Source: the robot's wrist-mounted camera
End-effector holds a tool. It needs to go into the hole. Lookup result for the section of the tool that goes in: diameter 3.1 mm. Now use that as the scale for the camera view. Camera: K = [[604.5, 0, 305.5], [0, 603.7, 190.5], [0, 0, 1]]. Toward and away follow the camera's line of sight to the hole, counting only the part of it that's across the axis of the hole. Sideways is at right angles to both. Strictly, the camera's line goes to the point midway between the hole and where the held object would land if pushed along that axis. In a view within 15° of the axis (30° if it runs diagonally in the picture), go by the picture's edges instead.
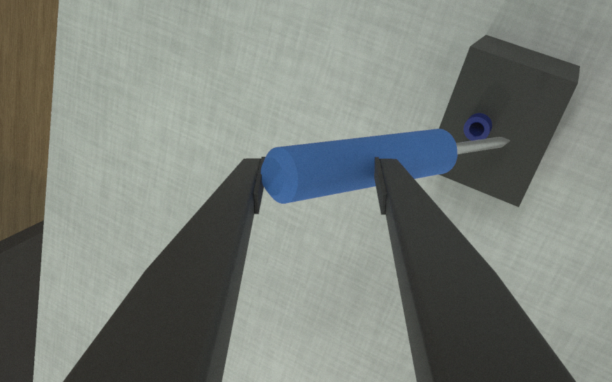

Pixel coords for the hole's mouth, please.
(476, 129)
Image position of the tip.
(509, 140)
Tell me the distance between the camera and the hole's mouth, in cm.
19.1 cm
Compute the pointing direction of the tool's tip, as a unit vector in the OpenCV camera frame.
[0.77, -0.14, 0.63]
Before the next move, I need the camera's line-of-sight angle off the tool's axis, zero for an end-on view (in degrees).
32.1°
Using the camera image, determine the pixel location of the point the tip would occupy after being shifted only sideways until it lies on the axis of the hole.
(475, 130)
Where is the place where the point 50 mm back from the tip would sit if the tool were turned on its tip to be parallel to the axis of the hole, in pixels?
(482, 198)
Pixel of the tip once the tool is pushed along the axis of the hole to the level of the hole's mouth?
(510, 139)
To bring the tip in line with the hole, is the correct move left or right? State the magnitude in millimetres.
left, 9.9 mm
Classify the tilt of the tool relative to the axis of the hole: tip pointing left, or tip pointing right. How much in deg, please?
right, 26.7°
